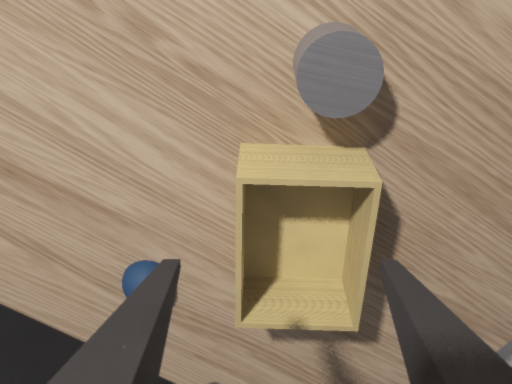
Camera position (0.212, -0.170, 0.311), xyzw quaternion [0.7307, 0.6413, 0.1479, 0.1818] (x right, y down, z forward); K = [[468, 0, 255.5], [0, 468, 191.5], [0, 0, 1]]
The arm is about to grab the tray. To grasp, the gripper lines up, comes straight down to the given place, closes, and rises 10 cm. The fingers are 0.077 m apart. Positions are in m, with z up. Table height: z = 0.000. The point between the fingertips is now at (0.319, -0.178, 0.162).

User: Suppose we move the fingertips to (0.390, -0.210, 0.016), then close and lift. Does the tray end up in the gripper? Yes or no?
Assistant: Yes

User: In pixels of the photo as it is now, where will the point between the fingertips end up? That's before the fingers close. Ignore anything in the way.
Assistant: (242, 229)

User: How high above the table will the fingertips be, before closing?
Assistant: 0.016 m

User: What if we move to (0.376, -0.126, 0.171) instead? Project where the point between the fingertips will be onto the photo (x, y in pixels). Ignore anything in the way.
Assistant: (421, 376)

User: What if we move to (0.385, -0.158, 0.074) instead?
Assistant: (320, 262)

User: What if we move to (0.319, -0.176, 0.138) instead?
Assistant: (283, 230)

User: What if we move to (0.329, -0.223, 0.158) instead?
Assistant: (173, 288)

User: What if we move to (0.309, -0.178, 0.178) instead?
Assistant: (277, 268)

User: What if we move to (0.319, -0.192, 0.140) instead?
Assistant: (246, 236)

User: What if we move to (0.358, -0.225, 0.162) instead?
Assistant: (181, 347)

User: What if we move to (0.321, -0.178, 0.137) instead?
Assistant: (278, 233)
